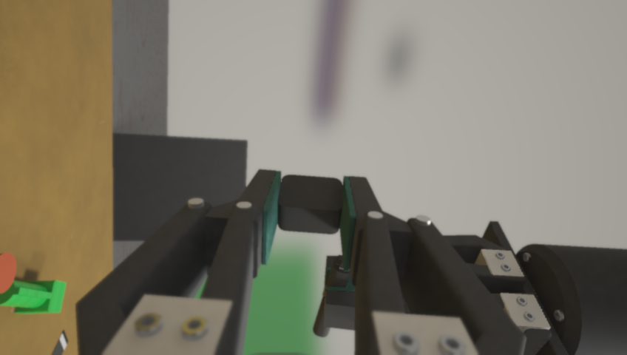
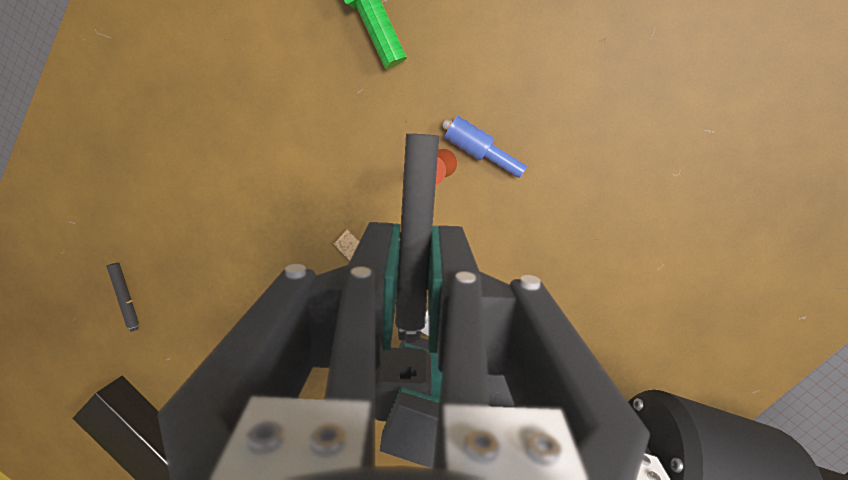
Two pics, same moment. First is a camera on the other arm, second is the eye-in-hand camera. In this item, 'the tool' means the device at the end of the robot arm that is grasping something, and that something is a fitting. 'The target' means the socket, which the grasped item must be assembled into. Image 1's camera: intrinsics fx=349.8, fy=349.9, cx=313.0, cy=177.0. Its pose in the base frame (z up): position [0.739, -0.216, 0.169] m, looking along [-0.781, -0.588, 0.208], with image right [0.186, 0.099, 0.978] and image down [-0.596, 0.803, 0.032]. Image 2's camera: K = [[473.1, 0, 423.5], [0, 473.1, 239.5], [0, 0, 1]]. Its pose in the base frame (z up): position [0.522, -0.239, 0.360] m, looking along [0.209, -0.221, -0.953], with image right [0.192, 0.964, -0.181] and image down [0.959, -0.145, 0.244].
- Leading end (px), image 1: [345, 258]
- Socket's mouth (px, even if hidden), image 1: [320, 220]
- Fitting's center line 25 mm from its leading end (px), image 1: [334, 289]
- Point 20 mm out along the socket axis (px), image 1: [317, 250]
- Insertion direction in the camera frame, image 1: [0.06, -0.79, -0.61]
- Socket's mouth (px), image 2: [405, 372]
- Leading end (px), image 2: [408, 338]
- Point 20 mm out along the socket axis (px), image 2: [408, 326]
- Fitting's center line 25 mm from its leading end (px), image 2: [413, 265]
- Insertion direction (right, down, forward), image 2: [-0.06, 0.94, 0.35]
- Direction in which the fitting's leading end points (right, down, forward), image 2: [-0.07, 0.97, 0.25]
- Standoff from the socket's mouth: 2.38 cm
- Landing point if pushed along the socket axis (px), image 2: [405, 397]
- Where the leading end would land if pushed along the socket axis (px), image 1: [351, 224]

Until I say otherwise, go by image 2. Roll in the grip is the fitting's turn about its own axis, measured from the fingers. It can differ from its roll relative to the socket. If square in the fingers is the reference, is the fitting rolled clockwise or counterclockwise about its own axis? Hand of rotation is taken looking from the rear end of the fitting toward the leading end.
Counterclockwise

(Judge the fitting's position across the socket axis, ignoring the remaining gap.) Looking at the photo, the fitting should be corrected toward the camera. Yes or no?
No

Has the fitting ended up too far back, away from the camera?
No

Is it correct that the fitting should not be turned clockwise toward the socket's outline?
No

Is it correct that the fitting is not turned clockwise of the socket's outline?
Yes

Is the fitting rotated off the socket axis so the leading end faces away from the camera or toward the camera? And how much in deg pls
Toward, 6°

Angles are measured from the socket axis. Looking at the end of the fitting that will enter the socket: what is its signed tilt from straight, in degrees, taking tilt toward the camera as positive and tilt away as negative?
6°

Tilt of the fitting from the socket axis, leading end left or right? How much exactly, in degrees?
Left, 1°
